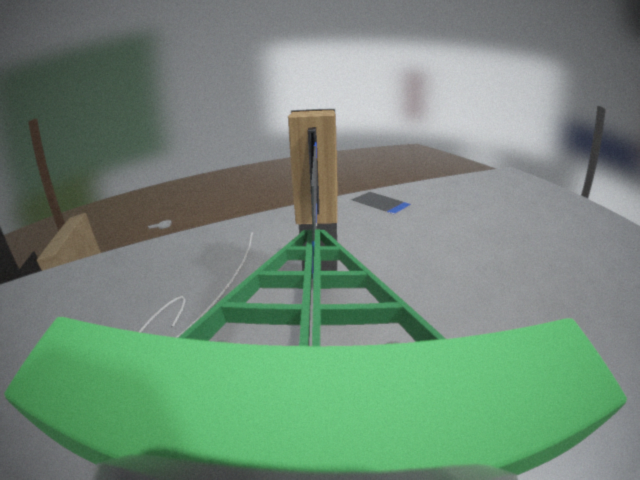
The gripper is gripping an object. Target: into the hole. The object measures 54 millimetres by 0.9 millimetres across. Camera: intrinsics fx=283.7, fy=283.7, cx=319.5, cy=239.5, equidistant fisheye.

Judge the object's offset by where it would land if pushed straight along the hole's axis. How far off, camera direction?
5.8 mm too far from the camera.
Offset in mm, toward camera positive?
-5.8 mm
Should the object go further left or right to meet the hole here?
left
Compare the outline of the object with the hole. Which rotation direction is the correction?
Counterclockwise
